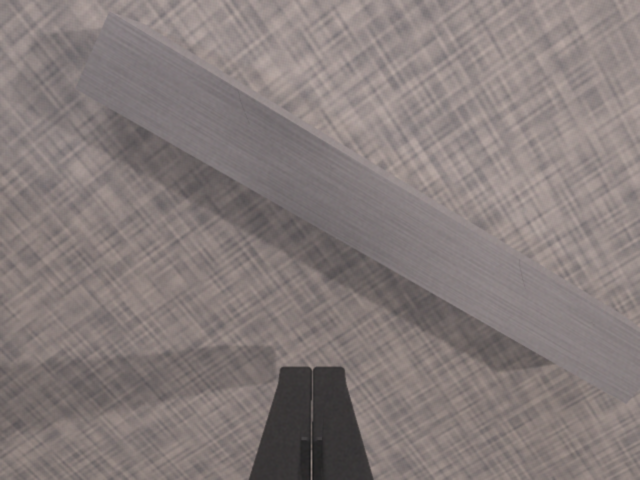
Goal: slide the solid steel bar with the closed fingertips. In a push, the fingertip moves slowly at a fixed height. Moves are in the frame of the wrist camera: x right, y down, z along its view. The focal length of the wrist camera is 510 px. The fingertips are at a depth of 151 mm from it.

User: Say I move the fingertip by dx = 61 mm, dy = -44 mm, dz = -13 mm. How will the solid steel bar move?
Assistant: It slides, and turns counterclockwise by about 20° (seen from above).
